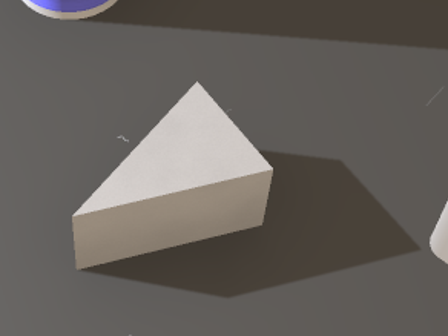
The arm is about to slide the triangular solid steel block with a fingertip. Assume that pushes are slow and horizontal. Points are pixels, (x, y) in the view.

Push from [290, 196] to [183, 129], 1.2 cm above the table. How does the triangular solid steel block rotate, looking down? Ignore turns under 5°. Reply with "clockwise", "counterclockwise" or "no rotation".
counterclockwise
